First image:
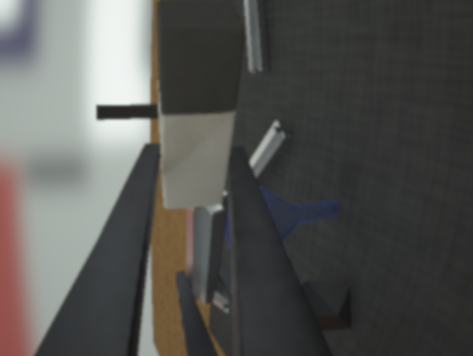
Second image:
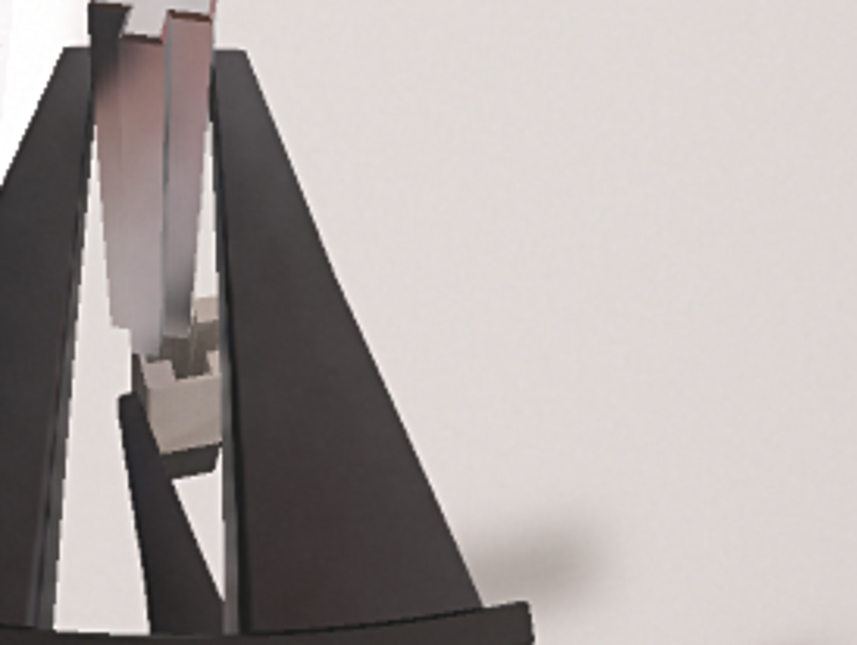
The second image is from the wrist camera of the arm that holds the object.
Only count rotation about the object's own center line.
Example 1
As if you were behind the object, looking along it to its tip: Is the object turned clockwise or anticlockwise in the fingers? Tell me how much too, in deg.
9° clockwise
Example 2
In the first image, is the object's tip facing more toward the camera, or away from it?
toward
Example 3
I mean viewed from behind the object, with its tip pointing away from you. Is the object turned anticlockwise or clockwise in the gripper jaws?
clockwise
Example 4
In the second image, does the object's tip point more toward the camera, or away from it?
away
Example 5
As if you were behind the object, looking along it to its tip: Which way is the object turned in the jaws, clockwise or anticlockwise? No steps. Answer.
clockwise
